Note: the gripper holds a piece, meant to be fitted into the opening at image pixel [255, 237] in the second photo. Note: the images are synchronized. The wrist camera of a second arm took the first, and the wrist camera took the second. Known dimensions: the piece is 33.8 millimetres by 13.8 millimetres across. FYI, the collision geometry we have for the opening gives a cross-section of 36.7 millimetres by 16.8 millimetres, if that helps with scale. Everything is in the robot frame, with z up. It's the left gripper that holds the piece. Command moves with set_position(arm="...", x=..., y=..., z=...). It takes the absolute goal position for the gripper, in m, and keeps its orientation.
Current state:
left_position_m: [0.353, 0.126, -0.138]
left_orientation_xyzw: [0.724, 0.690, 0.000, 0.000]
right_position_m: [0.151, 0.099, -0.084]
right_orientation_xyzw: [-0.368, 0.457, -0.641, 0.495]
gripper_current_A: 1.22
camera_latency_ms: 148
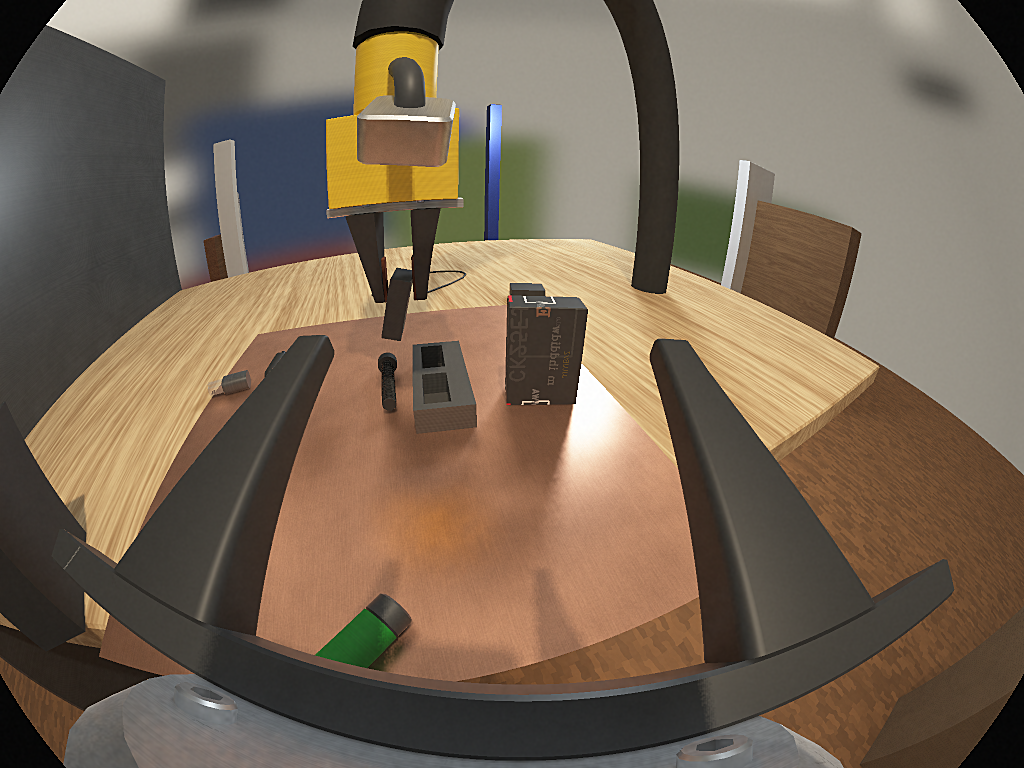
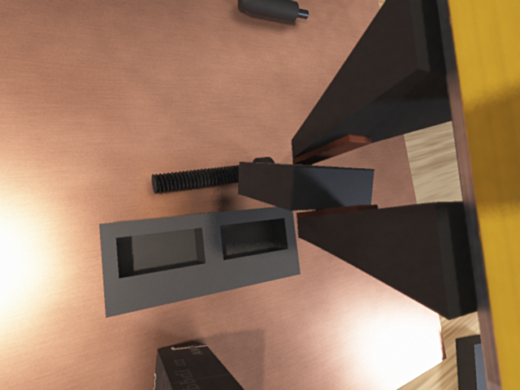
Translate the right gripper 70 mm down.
set_position(arm="right", x=0.151, y=0.099, z=-0.154)
